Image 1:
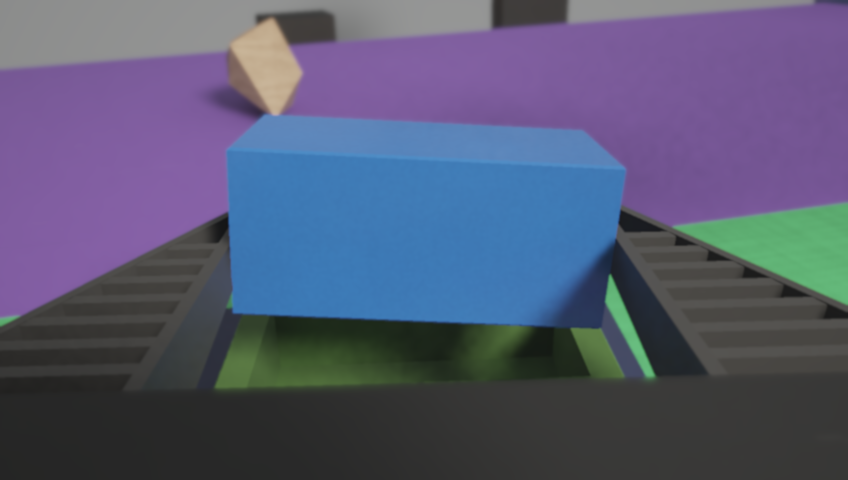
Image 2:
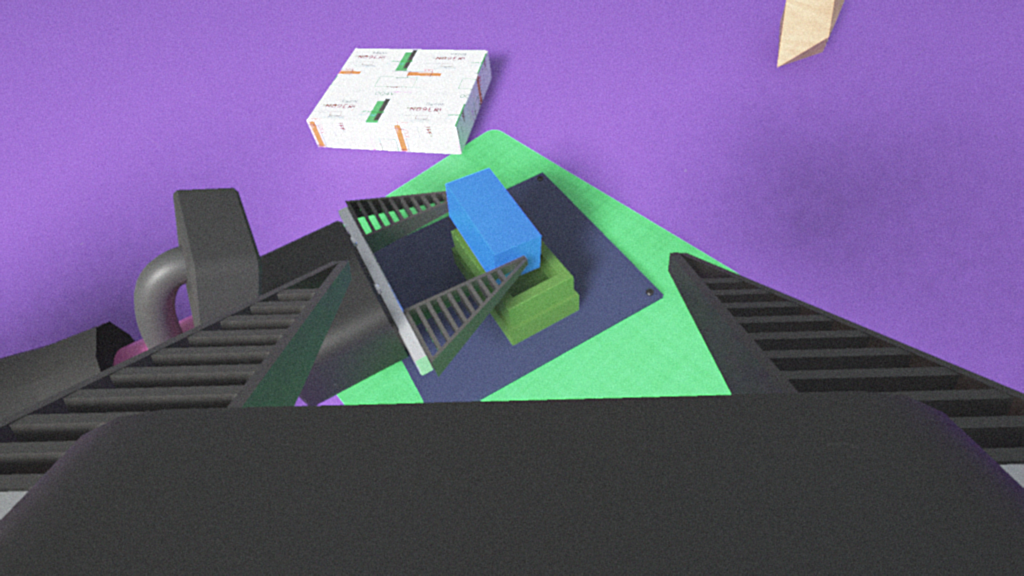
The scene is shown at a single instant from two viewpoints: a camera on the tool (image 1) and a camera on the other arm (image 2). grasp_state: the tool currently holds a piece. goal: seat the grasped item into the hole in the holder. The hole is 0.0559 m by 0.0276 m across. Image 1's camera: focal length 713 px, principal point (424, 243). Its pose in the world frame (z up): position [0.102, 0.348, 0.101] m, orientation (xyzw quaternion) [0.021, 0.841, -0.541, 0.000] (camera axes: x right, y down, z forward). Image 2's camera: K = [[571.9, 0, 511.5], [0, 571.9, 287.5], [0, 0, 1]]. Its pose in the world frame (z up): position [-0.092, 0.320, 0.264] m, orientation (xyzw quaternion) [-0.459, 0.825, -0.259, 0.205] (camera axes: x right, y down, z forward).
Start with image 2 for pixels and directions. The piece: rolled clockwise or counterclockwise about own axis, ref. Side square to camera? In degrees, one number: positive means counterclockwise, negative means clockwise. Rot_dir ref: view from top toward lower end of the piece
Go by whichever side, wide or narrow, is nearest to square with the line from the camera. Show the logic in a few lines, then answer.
Across its lower end, its midline runs from (471, 250) to (514, 232)
Square to the camera, that would run from (469, 242) to (516, 240)
So it's rolled about 26° counterclockwise
So: +26
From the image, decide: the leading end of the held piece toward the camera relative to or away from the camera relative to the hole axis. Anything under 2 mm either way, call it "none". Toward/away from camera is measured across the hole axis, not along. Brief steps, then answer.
Image 2: lower end at (493, 241), hole at (509, 252)
Image 1: lower end at (418, 287), hole at (417, 337)
Let g be the gap along the axis, d the offset away from image 2's camera, and s the offset to the right in image 2
s ≈ -7.4 mm
In image 2 it looks 7.1 mm out along the axis: 0.67 g + 0.74 d + 0.01 s = 7.1
In image 1 it looks 0.4 mm across the axis (right is positive): -0.93 d + 0.36 s = 0.4
Solving: g = 14.3 mm, d = -3.3 mm
So: Toward
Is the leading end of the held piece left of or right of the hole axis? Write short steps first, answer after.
Lower end at (493, 241), hole at (509, 252)
Gap along the axis ≈ 14.4 mm
Pushed straight in, it lands at (496, 259)
Its miss has a component of 13.7 px left
Scale that way ≈ 1.84 px/mm
Offset = 13.7 / 1.84 = 7.4 mm
So: Left
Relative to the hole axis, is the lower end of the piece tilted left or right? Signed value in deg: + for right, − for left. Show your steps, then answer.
Lower end at (493, 241)
20 mm back along its center line: (491, 214)
If it were straight, that would be at (487, 213)
The difference has a component of 3.8 px right
At about 2.03 px/mm, that's 3.8 / 2.03 = 1.9 mm
Its top leans asin(1.9 / 20) = 5° that way, so its lower end points left
So: -5
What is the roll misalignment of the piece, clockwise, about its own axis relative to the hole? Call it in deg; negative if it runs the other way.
+1
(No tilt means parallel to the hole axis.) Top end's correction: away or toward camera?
away
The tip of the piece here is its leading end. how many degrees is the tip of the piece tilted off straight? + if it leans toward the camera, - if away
-3°
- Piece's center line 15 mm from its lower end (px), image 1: (423, 198)
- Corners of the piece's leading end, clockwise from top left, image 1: (266, 252), (566, 265), (601, 330), (233, 315)
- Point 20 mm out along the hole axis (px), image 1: (413, 235)
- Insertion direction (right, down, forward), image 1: [0.02, 0.91, 0.41]
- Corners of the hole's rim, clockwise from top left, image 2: (463, 232), (505, 212), (558, 274), (512, 297)
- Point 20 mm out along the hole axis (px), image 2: (505, 226)
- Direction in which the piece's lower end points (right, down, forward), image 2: [0.00, 0.59, 0.81]
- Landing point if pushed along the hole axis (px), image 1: (420, 363)
